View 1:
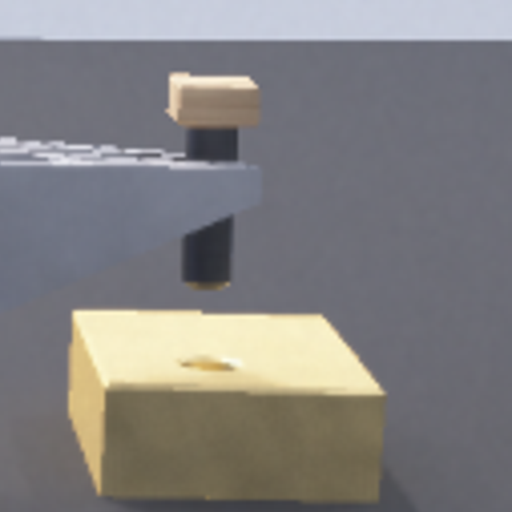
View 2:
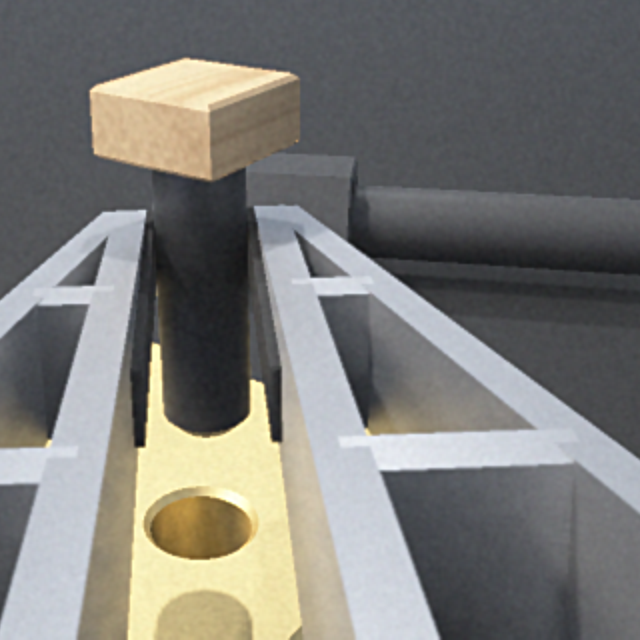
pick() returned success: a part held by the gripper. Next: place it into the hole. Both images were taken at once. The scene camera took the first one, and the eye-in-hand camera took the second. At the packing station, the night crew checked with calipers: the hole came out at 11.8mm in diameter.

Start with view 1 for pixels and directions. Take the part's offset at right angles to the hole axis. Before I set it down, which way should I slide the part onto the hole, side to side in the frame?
Right

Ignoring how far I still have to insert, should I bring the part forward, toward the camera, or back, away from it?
I should bring it back.
